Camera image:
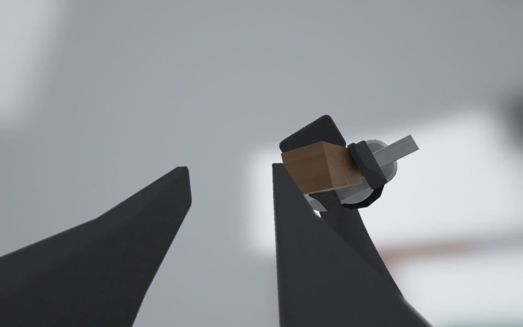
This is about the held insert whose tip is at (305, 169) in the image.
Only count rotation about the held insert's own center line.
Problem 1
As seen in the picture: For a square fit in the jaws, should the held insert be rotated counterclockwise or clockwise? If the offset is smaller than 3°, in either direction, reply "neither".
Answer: counterclockwise
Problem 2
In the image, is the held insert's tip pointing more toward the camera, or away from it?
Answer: toward
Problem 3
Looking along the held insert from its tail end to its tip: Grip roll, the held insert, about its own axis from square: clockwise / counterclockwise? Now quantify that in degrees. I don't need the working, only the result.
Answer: counterclockwise, 14.3°
